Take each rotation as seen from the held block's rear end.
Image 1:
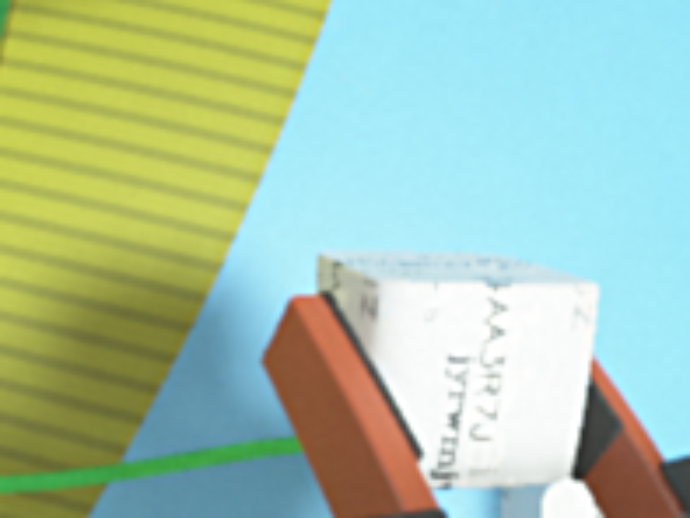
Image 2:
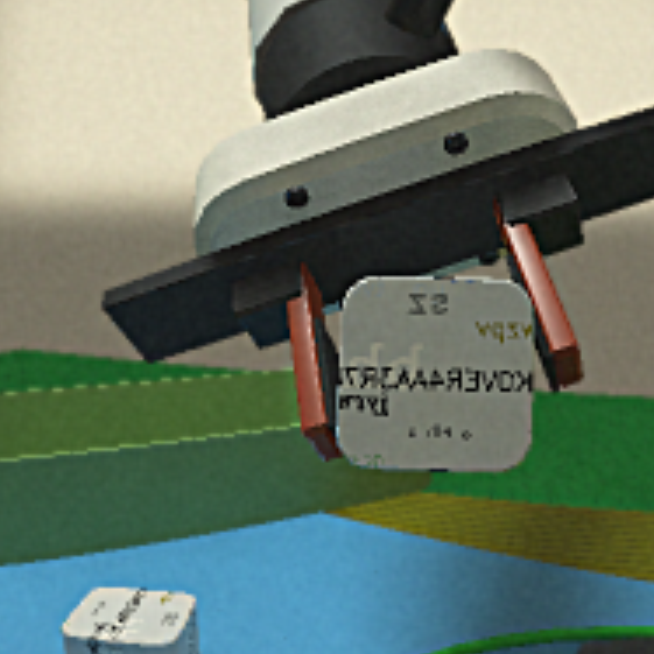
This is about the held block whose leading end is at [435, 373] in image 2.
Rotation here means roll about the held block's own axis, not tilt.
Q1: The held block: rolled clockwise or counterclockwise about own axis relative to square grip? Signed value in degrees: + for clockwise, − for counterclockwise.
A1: -19
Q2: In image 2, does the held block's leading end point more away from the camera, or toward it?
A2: Toward
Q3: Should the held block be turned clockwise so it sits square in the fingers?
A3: Yes
